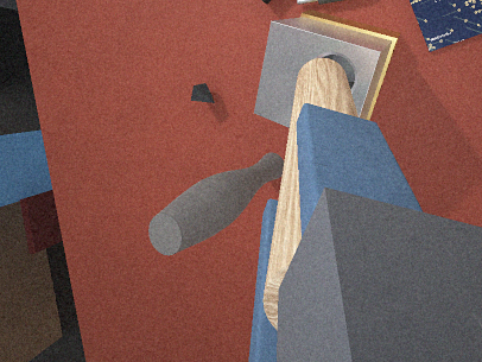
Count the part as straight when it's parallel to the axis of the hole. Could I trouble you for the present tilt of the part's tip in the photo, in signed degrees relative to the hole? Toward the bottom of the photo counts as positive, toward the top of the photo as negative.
-5.9°
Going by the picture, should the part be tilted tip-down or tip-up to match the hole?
tip-down
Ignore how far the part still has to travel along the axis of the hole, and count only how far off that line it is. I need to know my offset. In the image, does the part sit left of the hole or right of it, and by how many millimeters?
Right of it, 2 mm
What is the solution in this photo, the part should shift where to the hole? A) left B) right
A
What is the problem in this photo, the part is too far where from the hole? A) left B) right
B
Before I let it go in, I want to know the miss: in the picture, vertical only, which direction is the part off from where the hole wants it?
Up
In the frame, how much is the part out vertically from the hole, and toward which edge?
3 mm, toward the top edge
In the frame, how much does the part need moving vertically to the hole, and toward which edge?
3 mm, toward the bottom edge
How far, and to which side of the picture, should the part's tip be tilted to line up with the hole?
19.4° to the right
